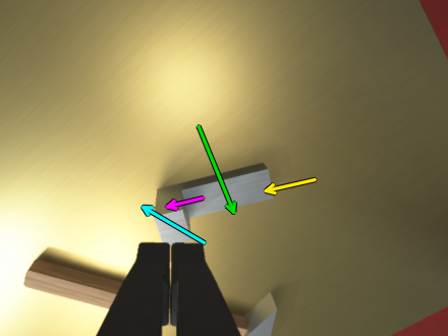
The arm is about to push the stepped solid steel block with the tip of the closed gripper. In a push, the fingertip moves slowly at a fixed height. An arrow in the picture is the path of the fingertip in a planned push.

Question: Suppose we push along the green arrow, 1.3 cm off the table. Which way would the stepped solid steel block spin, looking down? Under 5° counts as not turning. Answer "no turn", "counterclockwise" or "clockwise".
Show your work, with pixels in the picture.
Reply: The push goes from [198, 126] to [233, 212].
In the picture, it goes mostly down.
The center of mass is at [200, 201].
The push's line passes right of the center of mass.
Pushing down, right of the center of mass, turns it clockwise.
Answer: clockwise
